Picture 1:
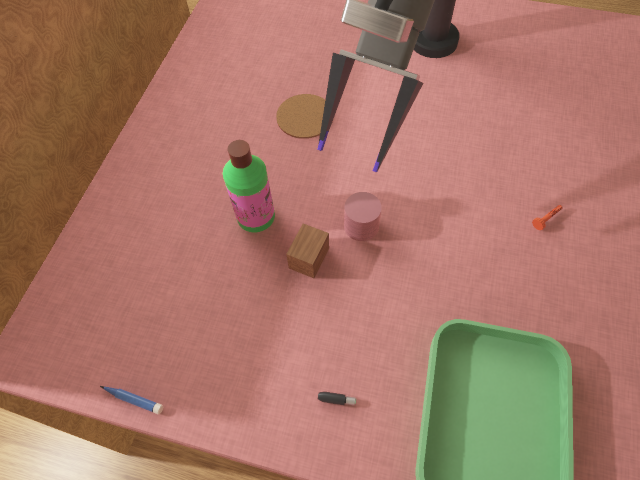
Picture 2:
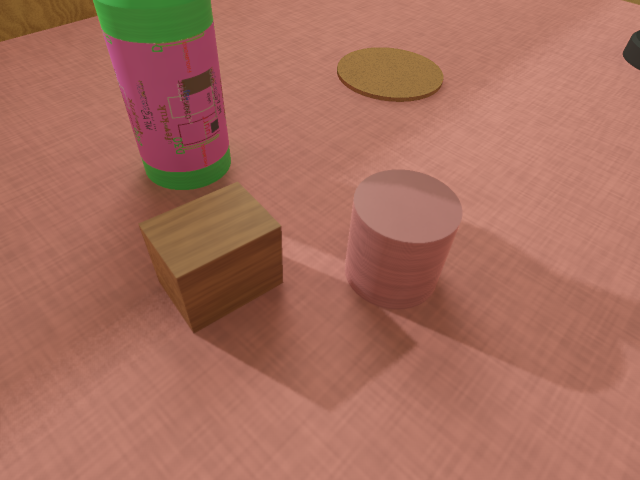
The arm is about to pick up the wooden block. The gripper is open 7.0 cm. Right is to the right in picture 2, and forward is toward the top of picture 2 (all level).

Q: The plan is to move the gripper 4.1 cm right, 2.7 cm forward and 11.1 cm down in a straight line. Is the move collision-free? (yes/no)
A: yes
